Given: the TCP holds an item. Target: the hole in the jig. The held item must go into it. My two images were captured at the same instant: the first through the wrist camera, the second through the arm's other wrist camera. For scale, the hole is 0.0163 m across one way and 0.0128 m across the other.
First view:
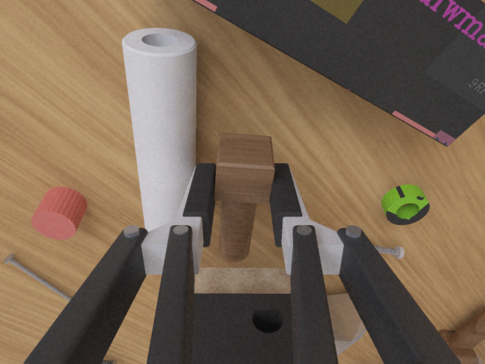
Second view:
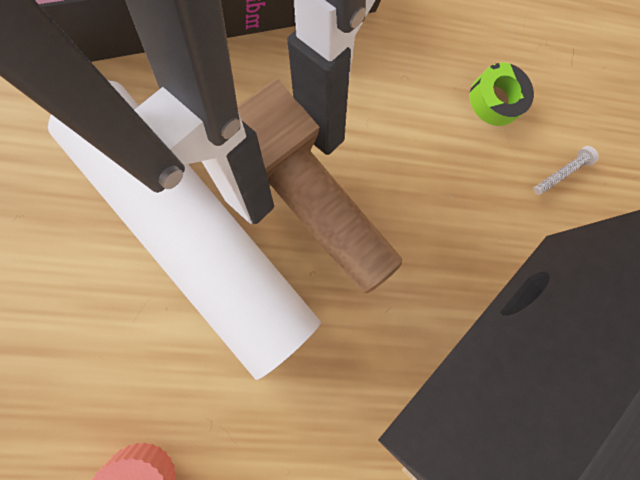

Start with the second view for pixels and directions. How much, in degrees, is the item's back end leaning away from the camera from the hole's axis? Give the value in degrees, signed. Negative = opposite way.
2

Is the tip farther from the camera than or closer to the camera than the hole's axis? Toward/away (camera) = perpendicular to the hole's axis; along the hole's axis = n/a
farther

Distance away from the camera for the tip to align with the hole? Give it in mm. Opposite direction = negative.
-15.2

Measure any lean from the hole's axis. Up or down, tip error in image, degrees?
Down 5°
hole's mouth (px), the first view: (267,318)
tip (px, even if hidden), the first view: (233,250)
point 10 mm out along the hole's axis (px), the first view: (268,307)
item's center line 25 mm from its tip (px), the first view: (237,217)
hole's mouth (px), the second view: (524,293)
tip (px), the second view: (384,278)
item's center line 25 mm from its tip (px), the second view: (330,215)
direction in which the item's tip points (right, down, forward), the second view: [0.65, 0.76, -0.02]
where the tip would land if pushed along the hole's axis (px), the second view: (446,340)
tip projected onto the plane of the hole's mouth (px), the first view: (234,280)
